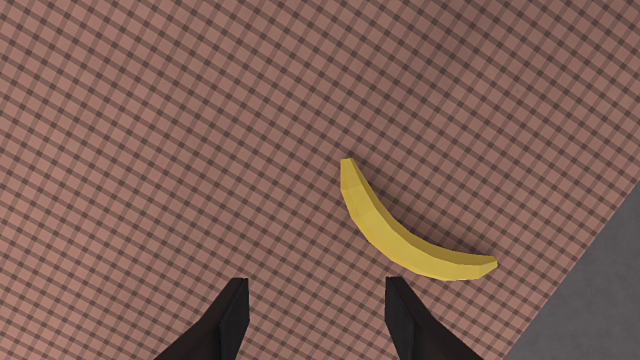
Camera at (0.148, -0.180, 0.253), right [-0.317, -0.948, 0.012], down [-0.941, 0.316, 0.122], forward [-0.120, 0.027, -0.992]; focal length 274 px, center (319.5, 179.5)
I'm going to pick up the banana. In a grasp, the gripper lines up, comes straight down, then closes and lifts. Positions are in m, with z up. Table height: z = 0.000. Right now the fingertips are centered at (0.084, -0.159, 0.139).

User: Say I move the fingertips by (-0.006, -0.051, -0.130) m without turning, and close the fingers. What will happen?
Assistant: It's held firmly, and lifts cleanly.
